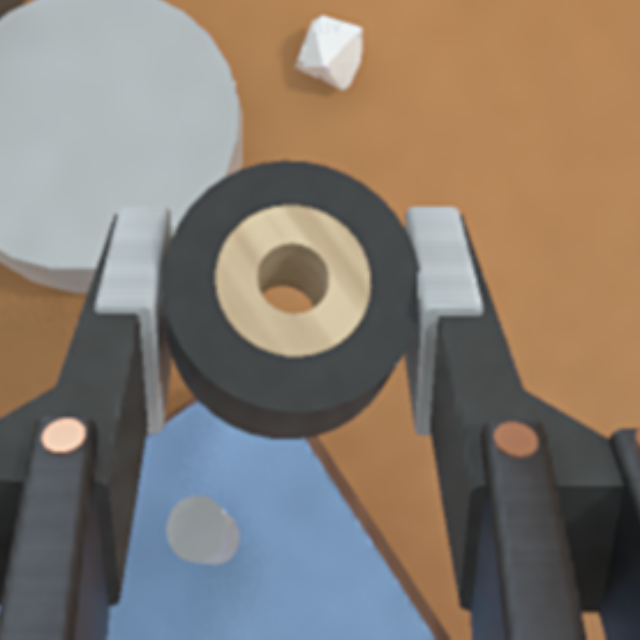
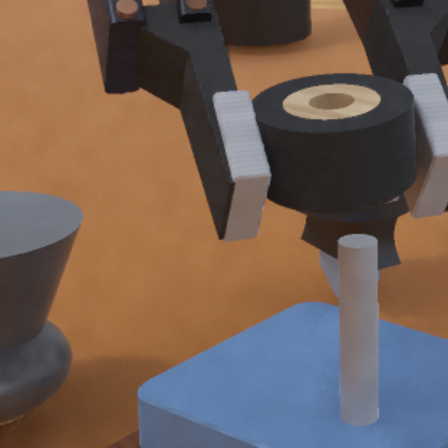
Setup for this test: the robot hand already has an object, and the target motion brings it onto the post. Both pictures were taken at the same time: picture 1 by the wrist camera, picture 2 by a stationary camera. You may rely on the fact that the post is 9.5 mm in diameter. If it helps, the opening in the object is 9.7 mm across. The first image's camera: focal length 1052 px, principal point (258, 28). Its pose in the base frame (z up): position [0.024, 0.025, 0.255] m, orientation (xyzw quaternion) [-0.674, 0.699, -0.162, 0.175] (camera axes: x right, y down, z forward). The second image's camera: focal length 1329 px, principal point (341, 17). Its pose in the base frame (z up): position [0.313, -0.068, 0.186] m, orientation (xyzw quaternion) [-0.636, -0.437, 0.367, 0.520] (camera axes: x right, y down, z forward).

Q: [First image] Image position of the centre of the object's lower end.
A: (283, 318)
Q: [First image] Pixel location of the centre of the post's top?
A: (196, 528)
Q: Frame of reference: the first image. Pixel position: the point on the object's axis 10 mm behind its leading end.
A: (288, 296)
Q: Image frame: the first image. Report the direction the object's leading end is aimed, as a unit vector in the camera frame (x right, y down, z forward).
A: [-0.05, 0.54, 0.84]
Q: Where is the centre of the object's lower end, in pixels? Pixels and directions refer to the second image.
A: (336, 179)
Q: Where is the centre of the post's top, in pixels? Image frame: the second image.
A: (357, 240)
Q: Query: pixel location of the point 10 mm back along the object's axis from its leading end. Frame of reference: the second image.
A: (333, 135)
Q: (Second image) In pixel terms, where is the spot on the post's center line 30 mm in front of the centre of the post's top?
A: (356, 119)
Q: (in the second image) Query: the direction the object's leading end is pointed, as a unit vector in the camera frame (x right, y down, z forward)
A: [0.06, 0.95, 0.30]
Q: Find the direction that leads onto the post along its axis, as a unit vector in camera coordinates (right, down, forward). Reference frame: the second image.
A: [0.01, 0.98, 0.19]
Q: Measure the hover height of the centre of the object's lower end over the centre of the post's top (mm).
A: 25 mm
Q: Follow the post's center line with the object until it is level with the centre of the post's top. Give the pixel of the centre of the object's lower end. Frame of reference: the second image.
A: (338, 290)
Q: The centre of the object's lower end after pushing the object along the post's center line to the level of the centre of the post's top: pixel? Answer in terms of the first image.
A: (284, 350)
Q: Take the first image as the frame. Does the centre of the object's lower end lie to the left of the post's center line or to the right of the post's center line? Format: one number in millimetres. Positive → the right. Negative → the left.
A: 14
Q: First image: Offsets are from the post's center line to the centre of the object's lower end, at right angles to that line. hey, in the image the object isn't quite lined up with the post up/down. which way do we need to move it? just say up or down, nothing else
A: down
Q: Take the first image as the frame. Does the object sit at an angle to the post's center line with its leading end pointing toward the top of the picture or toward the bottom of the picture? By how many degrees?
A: Down, 5.0°
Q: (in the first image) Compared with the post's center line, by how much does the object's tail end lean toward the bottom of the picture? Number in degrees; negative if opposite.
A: -5.0
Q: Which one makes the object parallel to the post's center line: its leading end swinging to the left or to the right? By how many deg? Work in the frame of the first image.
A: Right, 4.6°
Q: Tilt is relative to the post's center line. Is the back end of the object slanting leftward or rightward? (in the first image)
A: It slants rightward.
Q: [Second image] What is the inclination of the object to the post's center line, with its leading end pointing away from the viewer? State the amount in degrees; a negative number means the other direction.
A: 6.2
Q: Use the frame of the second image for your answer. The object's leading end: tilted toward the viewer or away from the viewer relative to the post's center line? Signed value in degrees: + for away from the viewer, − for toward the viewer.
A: 6.2
